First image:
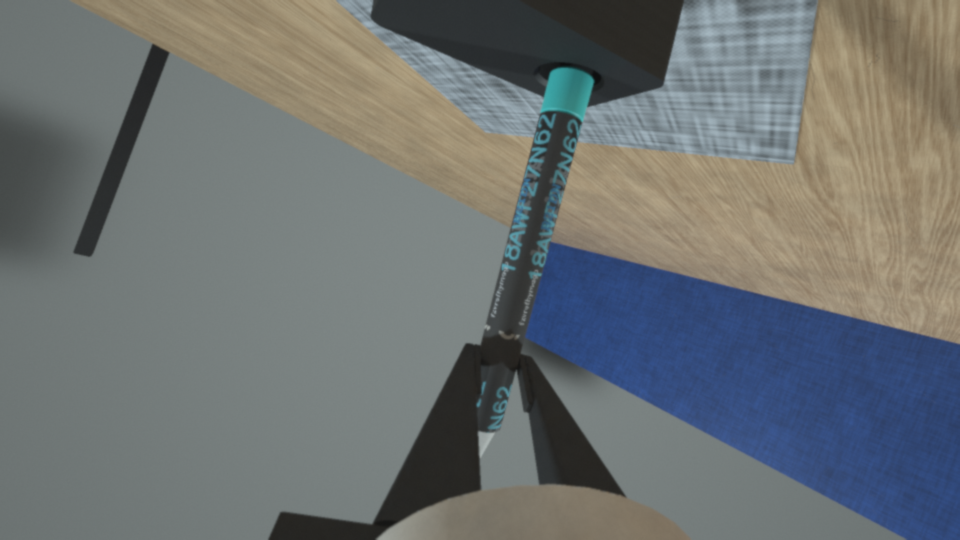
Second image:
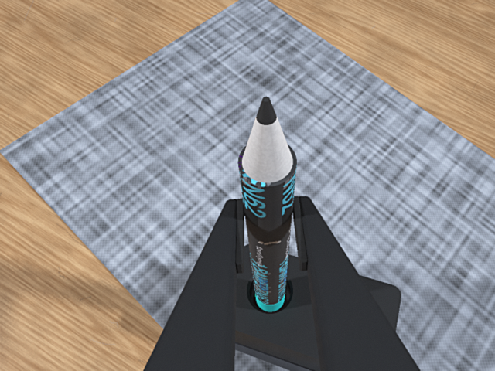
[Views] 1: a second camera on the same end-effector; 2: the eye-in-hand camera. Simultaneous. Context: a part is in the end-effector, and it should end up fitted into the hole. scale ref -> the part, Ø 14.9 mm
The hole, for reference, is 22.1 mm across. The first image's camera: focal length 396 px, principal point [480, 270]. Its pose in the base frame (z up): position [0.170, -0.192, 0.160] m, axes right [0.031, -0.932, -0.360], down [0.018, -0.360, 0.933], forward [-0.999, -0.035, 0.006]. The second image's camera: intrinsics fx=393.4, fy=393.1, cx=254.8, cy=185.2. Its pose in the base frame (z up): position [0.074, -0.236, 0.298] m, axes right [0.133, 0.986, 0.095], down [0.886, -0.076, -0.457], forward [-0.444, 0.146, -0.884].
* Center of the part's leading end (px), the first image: [572, 75]
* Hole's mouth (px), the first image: [568, 79]
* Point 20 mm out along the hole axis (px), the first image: [555, 136]
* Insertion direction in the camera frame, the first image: [0.21, -0.97, -0.09]
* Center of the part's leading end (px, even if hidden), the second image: [270, 297]
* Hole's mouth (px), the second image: [269, 290]
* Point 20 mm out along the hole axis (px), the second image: [267, 278]
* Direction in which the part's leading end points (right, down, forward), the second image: [0.04, 0.52, 0.86]
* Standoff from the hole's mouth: 0.4 mm
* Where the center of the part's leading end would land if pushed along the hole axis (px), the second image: [270, 298]
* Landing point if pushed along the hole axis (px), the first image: [572, 74]

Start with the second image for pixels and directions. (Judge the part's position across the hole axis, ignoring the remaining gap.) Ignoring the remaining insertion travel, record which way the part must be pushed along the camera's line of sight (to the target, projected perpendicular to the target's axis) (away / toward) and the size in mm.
Away, 4.3 mm

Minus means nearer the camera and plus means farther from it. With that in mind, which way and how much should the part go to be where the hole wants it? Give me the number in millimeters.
+4.3 mm

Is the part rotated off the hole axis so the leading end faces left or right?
Left

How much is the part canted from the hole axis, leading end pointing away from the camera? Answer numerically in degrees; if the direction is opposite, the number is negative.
0

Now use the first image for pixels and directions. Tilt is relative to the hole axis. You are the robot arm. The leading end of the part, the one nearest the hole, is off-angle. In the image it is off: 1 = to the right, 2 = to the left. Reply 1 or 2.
1

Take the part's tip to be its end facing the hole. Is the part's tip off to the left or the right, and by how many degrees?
The right, 2°
